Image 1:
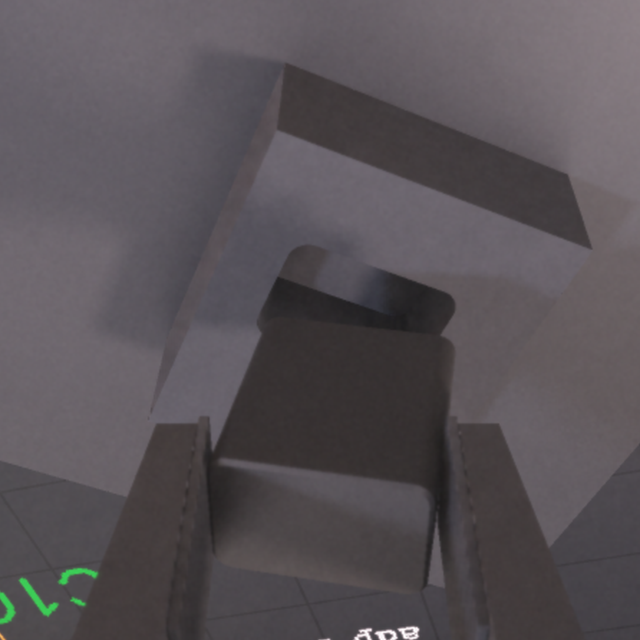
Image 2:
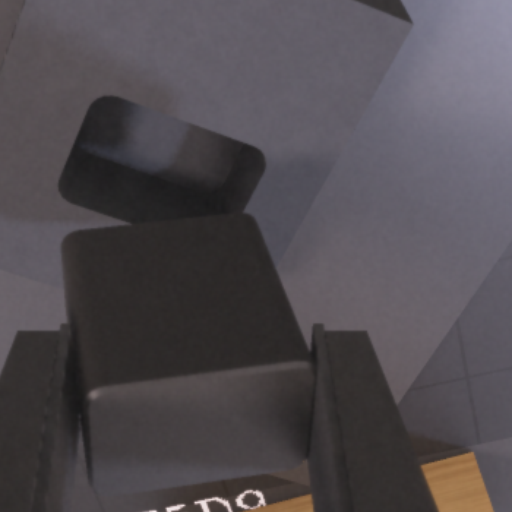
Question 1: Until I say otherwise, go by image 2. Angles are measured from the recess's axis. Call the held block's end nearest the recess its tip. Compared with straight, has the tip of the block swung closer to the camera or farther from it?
closer

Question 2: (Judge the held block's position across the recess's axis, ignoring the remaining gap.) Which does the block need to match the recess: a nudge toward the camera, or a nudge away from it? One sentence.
It needs a nudge toward the camera.

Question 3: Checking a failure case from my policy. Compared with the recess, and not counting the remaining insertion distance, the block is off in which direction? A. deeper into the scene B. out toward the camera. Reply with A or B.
A

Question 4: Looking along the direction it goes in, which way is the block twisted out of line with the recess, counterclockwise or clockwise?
It's twisted 23° counterclockwise out of line.

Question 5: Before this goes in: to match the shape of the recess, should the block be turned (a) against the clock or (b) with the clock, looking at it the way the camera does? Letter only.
b

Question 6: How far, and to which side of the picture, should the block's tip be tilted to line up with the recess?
10° to the right

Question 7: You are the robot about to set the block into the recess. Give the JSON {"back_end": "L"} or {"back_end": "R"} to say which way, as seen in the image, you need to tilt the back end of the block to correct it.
{"back_end": "L"}
